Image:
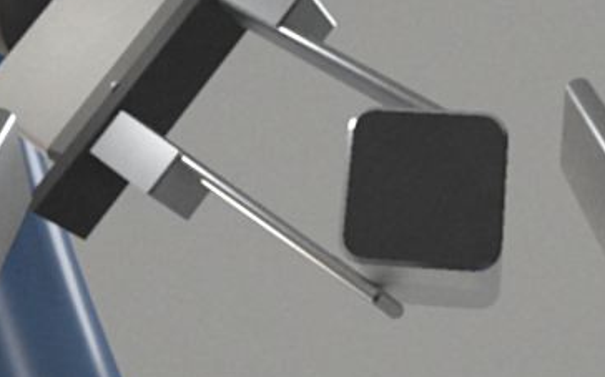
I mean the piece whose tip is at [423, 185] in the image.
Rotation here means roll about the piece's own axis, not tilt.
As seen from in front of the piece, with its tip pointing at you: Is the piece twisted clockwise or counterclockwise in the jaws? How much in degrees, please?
31° counterclockwise
